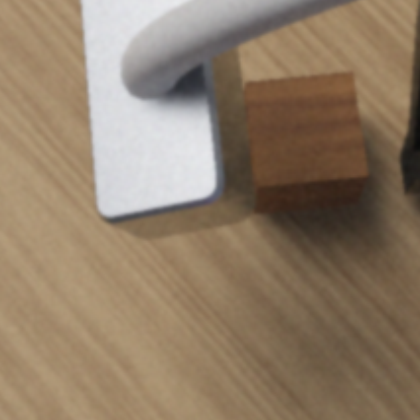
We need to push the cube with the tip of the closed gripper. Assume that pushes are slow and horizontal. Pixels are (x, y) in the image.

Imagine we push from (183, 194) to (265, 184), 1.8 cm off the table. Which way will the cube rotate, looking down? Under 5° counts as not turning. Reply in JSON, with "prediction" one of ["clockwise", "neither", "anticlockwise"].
{"prediction": "anticlockwise"}
